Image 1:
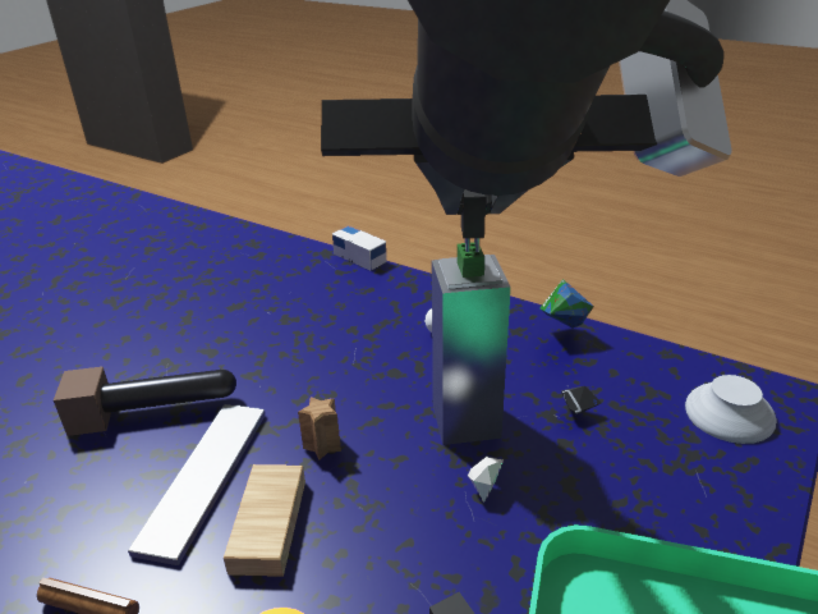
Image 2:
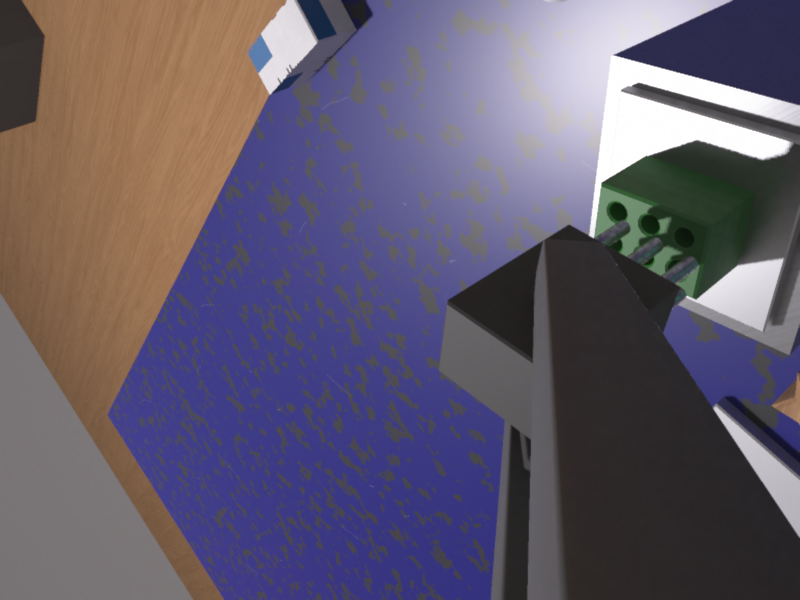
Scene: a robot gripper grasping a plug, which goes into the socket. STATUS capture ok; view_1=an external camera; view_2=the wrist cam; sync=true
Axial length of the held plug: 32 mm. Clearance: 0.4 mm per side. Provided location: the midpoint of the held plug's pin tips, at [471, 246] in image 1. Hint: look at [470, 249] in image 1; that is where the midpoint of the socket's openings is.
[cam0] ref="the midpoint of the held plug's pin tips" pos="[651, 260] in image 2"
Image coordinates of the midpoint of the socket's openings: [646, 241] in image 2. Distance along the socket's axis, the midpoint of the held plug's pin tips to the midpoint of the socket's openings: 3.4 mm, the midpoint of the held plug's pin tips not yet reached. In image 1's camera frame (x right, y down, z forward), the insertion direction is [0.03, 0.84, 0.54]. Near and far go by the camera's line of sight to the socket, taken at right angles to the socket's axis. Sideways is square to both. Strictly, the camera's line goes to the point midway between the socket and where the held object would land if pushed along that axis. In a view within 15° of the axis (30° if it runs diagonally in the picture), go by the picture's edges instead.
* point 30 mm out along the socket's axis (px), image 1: [472, 198]
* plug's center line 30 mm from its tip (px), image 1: [473, 194]
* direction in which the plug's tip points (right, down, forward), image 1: [0.03, 0.84, 0.54]
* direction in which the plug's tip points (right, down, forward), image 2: [0.71, -0.43, 0.55]
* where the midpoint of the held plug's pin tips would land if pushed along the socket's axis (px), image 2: [665, 249]
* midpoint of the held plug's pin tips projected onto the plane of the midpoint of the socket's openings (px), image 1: [471, 252]
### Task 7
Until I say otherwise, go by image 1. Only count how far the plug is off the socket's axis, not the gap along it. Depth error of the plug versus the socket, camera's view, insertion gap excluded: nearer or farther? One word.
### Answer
nearer
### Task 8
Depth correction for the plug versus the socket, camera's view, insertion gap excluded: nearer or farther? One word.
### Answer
farther
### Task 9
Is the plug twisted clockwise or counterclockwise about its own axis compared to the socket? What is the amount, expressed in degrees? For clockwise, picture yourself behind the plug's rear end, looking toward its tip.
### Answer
clockwise, 7°
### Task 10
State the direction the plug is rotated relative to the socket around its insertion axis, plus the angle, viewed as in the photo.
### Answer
clockwise, 7°
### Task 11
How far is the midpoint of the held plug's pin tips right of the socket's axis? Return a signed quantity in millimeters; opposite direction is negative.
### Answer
0.5
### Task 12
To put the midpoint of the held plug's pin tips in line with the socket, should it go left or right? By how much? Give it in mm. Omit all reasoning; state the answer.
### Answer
left, 0.5 mm
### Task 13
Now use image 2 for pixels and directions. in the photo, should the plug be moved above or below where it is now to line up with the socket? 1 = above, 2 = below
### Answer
1
